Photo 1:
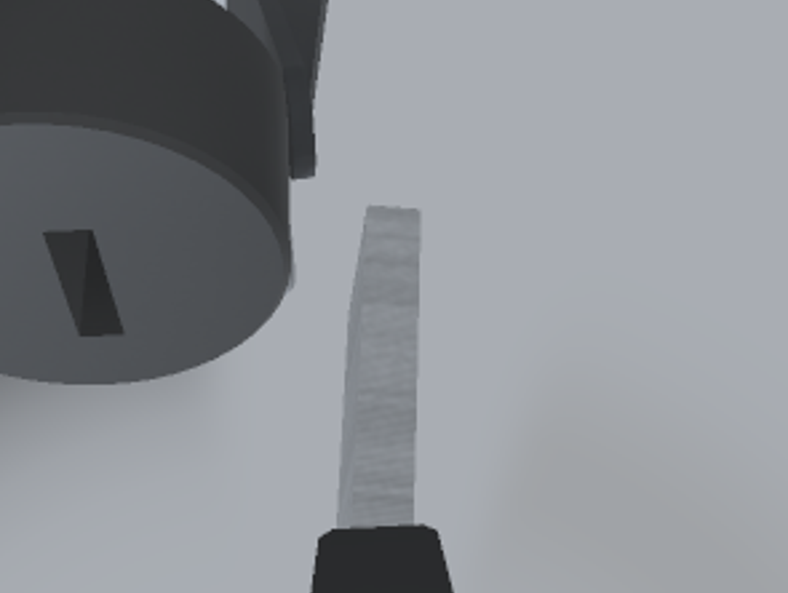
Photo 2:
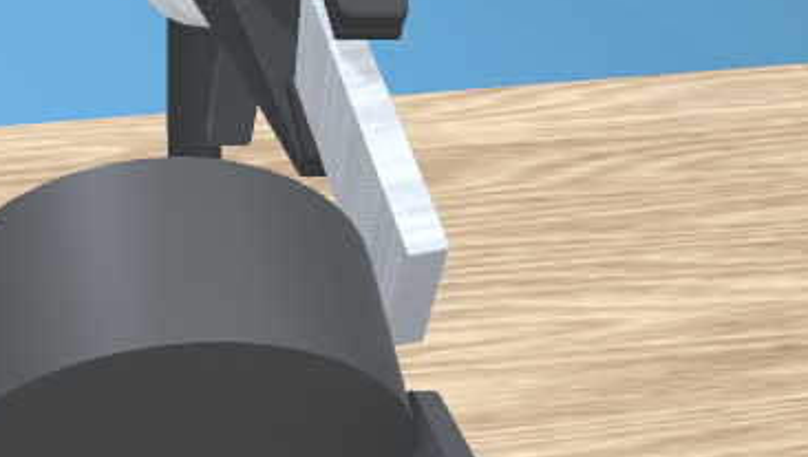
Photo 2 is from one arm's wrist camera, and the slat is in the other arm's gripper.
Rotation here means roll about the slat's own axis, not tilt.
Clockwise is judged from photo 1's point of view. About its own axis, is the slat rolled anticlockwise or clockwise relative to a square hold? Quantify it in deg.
Clockwise, 7°
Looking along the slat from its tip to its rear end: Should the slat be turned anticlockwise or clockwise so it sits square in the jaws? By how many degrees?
Clockwise, 7°
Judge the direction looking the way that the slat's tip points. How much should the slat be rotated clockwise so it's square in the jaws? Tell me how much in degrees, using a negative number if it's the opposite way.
-7
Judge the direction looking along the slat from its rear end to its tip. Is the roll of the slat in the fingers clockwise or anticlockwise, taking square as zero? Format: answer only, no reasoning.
Clockwise
